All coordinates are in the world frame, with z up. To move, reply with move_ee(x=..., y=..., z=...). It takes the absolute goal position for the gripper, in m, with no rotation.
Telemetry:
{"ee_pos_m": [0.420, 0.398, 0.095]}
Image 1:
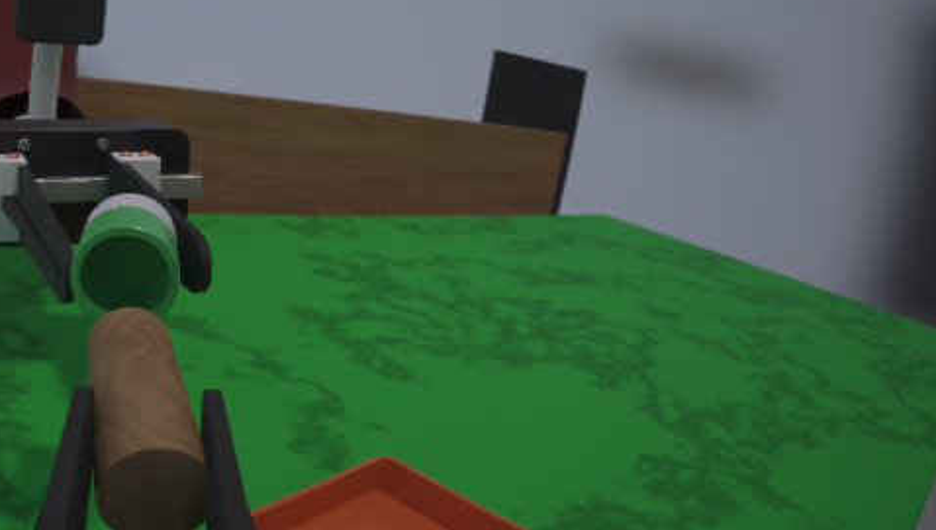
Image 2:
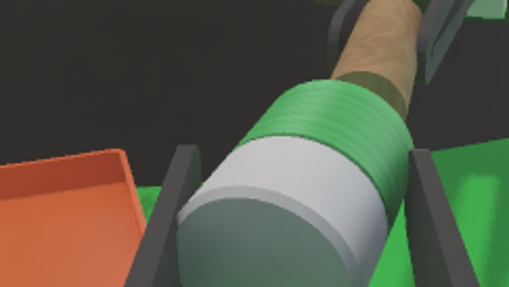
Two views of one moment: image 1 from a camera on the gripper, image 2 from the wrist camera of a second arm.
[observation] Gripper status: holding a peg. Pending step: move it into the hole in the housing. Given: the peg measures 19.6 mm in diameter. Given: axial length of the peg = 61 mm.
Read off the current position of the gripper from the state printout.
[0.420, 0.398, 0.095]
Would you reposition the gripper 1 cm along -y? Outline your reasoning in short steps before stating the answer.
Now at [0.420, 0.398, 0.095]
Move by [0.000, -0.010, 0.000]
x: 0.420 + 0.000 = 0.420
y: 0.398 - 0.010 = 0.388
z: 0.095 + 0.000 = 0.095
Final answer: move_ee(x=0.420, y=0.388, z=0.095)
